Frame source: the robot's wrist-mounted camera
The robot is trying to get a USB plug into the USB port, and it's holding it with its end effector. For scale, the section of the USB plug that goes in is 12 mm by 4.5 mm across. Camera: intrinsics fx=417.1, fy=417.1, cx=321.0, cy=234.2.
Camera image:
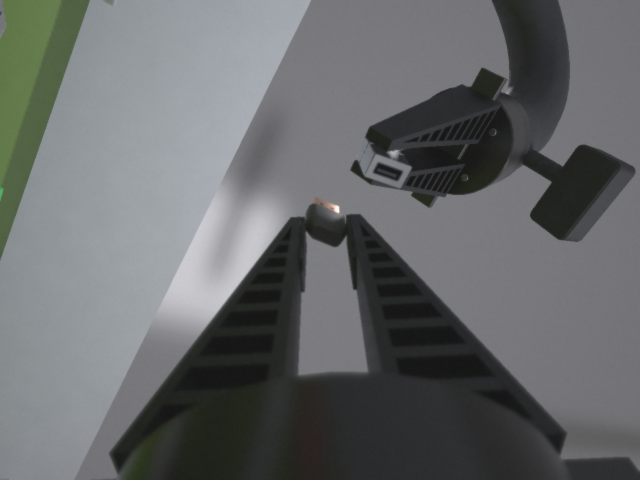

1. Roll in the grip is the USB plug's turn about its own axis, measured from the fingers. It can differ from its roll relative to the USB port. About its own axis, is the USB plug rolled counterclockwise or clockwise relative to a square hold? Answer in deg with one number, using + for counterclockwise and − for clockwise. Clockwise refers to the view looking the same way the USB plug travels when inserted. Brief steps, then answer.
Across its tip, its midline runs from (312, 200) to (336, 210)
Square in the fingers, that would run from (311, 206) to (337, 205)
So it's rolled about 27° clockwise
So: -27

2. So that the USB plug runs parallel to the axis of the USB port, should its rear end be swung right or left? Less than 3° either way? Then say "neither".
neither

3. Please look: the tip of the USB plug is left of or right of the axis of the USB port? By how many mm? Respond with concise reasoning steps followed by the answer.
Tip at (324, 205), USB port at (388, 171)
Gap along the axis ≈ 2.2 mm
Pushed straight in, it lands at (324, 203)
Its miss has a component of 70.5 px left
Scale that way ≈ 2.21 px/mm
Offset = 70.5 / 2.21 = 31.9 mm
So: 31.9 mm left

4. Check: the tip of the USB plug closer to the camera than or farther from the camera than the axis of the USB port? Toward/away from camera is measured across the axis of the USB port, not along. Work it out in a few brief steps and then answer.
Tip at (324, 205), USB port at (388, 171)
Gap along the axis ≈ 2.2 mm
Pushed straight in, it lands at (324, 203)
Its miss has a component of 7.9 px farther from the camera
Scale that way ≈ 1.94 px/mm
Offset = 7.9 / 1.94 = 4.1 mm
So: farther

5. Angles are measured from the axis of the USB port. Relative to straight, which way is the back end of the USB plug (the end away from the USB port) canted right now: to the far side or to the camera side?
Camera side

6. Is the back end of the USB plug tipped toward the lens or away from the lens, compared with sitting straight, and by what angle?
Toward the lens, 8°

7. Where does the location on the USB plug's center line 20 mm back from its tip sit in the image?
(325, 224)

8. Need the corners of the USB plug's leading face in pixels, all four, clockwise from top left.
(314, 196), (338, 206), (334, 214), (310, 205)

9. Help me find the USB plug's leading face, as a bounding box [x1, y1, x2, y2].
[310, 196, 338, 214]

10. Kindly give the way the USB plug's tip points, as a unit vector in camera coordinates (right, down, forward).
[-0.01, -0.44, 0.90]

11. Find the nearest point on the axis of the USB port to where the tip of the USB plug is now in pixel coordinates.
(389, 174)
